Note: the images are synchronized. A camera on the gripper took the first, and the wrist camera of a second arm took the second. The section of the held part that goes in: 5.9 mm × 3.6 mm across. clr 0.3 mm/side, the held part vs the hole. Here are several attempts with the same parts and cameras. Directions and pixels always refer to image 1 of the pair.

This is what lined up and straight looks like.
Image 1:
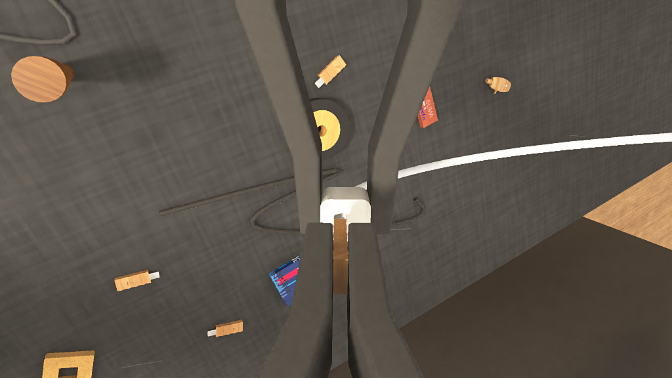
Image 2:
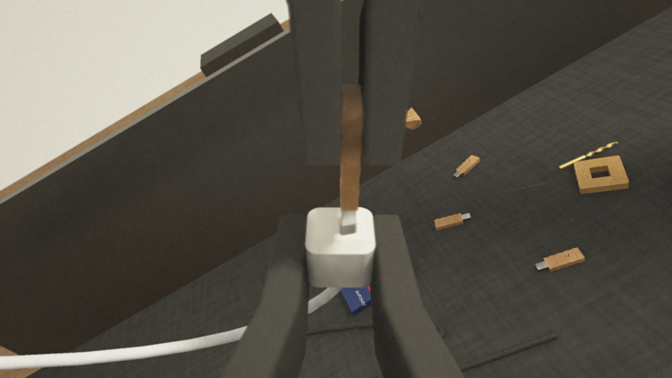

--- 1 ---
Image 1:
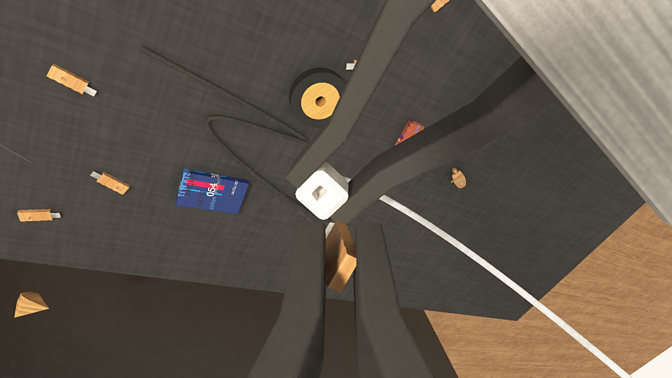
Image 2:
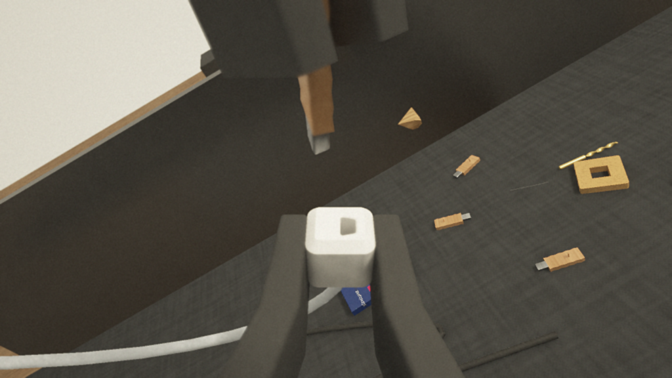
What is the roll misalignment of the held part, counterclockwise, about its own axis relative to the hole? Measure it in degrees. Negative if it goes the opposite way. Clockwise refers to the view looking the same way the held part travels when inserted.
15

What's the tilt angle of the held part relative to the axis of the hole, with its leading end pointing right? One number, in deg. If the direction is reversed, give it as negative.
-7

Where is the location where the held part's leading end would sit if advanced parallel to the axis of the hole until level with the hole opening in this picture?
(334, 200)

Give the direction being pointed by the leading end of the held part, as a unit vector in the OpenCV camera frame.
[-0.11, -0.24, 0.97]

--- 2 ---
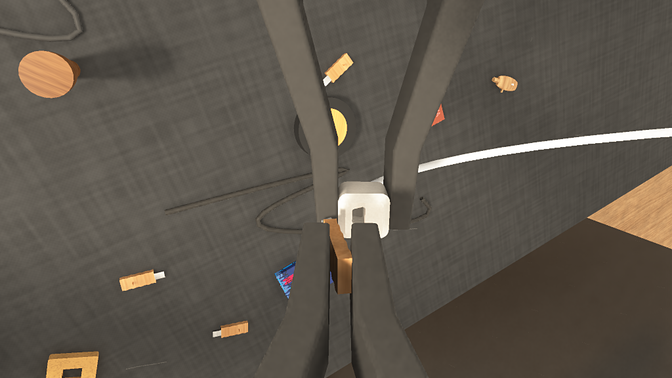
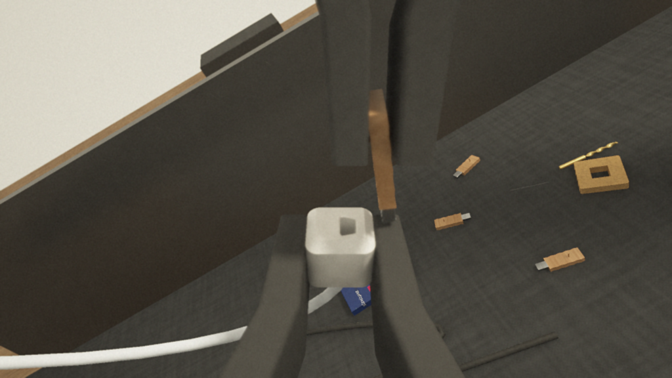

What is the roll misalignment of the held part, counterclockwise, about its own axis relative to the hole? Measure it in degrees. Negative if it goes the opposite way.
0

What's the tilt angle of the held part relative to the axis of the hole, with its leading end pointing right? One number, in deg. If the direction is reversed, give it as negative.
-9

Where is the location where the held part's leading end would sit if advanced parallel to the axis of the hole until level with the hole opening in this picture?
(326, 225)

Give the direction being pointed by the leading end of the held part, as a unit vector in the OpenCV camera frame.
[-0.16, -0.30, 0.94]

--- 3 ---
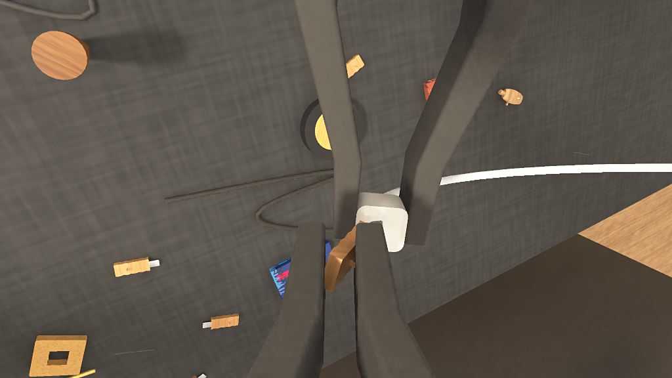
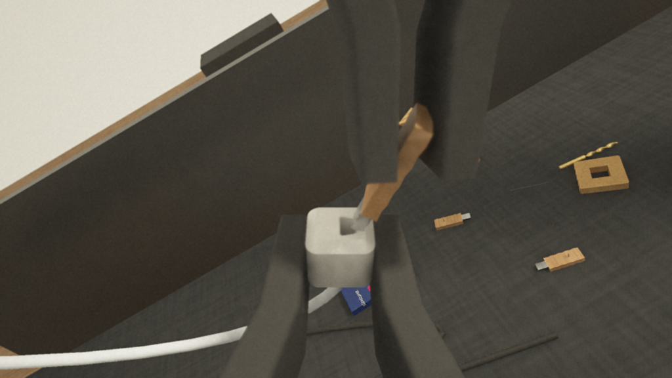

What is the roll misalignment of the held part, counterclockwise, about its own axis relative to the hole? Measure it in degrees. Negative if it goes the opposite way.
-11

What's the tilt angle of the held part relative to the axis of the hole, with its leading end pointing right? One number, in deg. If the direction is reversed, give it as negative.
20

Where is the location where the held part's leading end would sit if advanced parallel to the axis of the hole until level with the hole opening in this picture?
(367, 228)

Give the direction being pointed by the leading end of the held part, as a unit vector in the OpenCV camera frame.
[0.36, -0.24, 0.90]

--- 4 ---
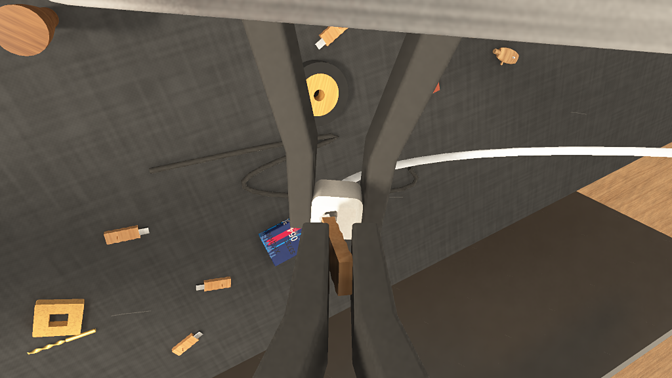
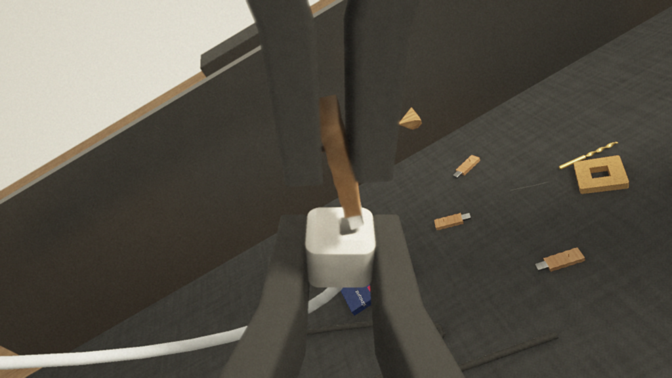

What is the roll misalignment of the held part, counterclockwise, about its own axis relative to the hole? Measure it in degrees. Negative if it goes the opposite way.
3

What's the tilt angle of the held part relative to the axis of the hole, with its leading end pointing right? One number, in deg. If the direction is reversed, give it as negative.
-12

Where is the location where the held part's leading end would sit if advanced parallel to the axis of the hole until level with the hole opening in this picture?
(324, 219)

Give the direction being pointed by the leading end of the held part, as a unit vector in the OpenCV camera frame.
[-0.19, -0.36, 0.91]
